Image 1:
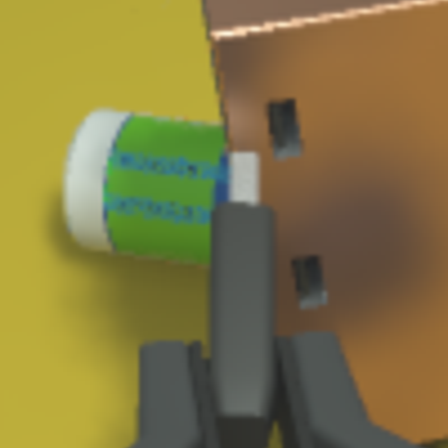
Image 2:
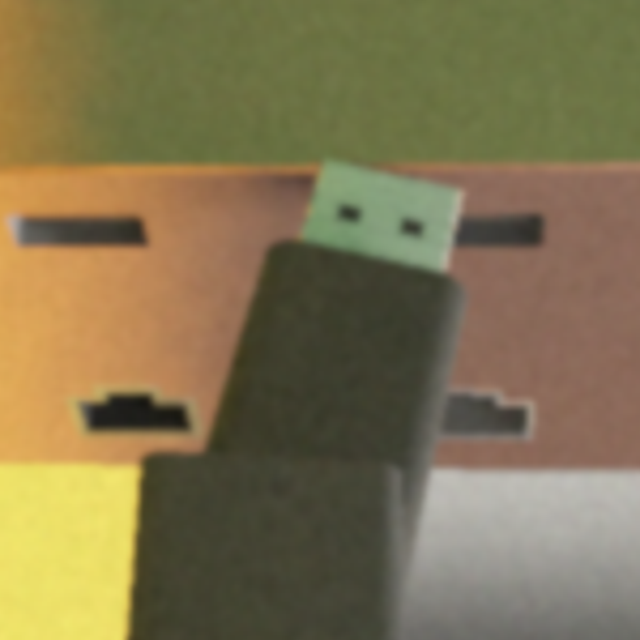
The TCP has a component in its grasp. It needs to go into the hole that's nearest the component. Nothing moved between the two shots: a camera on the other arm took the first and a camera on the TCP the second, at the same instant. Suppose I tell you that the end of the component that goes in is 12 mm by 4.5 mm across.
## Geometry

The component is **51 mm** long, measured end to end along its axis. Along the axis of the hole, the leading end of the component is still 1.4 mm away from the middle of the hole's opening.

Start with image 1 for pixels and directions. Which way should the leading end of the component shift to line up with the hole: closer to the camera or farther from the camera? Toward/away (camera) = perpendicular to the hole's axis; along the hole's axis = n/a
Closer
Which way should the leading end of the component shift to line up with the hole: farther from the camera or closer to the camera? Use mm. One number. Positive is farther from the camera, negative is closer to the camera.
-7
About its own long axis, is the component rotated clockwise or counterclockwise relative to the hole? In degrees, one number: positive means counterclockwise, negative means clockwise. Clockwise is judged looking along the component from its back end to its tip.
-9
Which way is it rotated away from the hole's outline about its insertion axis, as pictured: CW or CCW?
CW
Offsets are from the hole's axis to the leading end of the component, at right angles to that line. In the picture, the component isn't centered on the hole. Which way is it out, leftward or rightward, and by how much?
Leftward, 8 mm
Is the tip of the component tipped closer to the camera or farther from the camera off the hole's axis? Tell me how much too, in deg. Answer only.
Closer, 9°
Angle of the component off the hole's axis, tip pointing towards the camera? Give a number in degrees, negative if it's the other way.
9
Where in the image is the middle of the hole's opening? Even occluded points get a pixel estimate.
(284, 129)
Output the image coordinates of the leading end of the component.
(244, 175)
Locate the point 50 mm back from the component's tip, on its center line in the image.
(241, 429)
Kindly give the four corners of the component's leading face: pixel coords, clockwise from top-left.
(231, 151), (258, 152), (256, 198), (229, 196)
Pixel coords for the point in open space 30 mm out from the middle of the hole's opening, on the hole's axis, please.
(312, 251)
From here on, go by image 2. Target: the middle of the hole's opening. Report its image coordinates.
(473, 230)
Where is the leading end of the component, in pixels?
(389, 191)
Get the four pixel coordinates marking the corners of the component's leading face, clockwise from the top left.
(323, 157), (463, 188), (454, 224), (318, 194)
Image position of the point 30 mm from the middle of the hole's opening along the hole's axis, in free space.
(474, 537)
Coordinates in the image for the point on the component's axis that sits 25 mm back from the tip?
(330, 418)
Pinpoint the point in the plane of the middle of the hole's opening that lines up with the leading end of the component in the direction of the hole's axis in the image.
(389, 177)
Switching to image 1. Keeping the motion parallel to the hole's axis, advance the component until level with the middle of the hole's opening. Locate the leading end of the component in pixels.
(243, 169)
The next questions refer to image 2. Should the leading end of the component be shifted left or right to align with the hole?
Right
